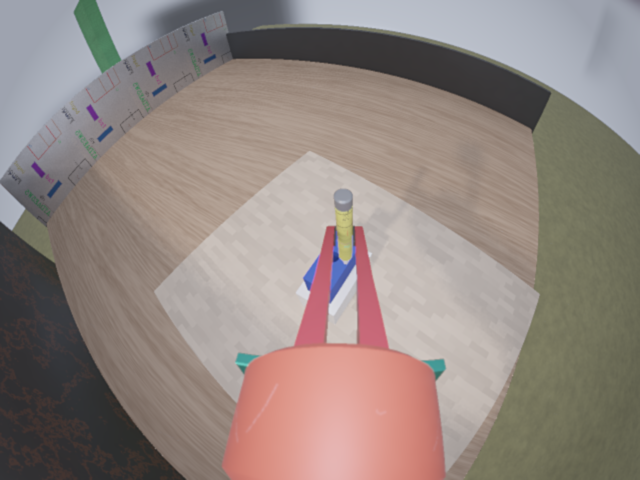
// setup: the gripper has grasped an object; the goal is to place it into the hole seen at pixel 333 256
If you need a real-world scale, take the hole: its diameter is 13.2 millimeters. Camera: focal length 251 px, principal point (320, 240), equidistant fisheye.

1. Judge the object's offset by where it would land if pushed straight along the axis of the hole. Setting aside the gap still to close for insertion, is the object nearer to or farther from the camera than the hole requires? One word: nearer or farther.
nearer
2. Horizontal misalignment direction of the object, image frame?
right
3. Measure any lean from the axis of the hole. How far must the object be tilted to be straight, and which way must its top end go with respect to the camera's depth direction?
2 degrees, top end away from the camera
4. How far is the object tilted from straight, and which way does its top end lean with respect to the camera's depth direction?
2 degrees, top end toward the camera
